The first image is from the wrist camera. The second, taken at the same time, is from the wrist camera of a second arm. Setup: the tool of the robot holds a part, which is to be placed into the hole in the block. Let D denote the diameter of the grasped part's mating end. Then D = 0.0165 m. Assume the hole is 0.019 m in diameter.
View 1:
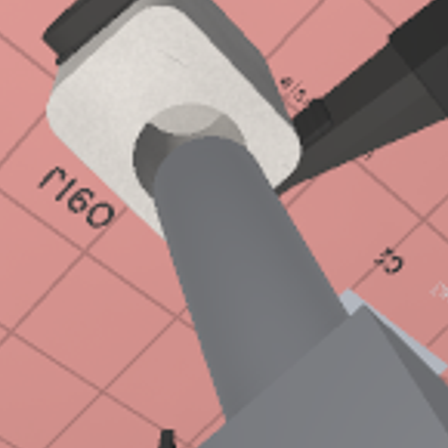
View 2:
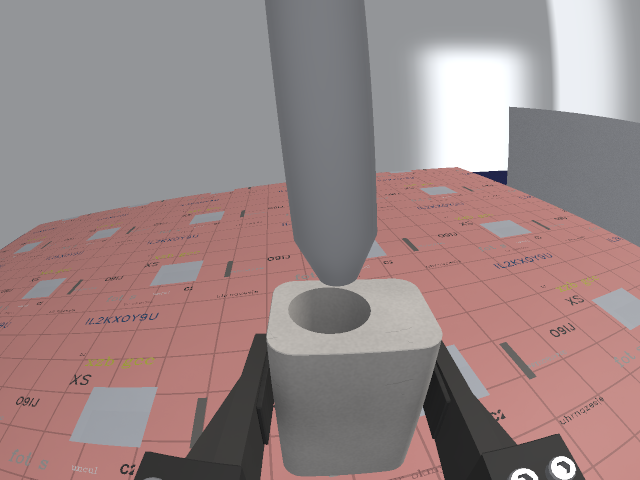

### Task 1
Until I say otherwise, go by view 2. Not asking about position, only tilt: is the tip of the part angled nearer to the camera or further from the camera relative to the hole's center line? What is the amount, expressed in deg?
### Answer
further, 5°
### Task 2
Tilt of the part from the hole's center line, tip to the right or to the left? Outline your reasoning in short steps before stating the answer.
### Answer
Tip at (338, 274)
50 mm back along its center line: (316, 17)
If it were straight, that would be at (342, 21)
The difference has a component of 25.4 px to the left
At about 5.81 px/mm, that's 25.4 / 5.81 = 4.4 mm
Its tail end leans asin(4.4 / 50) = 5° that way, so its tip points to the right
Final answer: right
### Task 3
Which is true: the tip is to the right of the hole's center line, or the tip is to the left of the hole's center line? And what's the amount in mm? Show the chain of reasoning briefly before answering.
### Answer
Tip at (338, 274), hole at (329, 308)
Gap along the axis ≈ 10.0 mm
Pushed straight in, it lands at (337, 313)
Its miss has a component of 7.8 px to the right
Scale that way ≈ 4.41 px/mm
Offset = 7.8 / 4.41 = 1.8 mm
Final answer: right, 1.8 mm
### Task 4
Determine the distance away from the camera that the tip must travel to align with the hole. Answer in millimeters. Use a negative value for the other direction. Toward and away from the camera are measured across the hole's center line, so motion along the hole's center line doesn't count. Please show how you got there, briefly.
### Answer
View 2: tip at (338, 274), hole at (329, 308)
View 1: tip at (197, 164), hole at (190, 158)
Let g be the gap along the axis, d the offset away from view 2's camera, and s the offset to the right in view 2
s ≈ 1.8 mm
In view 2 it looks 7.0 mm out along the axis: 0.83 g + 0.56 d - 0.01 s = 7.0
In view 1 it looks 0.9 mm across the axis (right is positive): -0.86 d - 0.52 s = 0.9
Solving: g = 9.9 mm, d = -2.1 mm
Final answer: +2.1
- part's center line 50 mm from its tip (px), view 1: (271, 327)
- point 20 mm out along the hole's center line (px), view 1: (196, 205)
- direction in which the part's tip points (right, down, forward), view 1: [-0.24, -0.37, 0.90]
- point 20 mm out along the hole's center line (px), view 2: (330, 226)
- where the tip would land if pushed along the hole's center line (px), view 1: (194, 142)
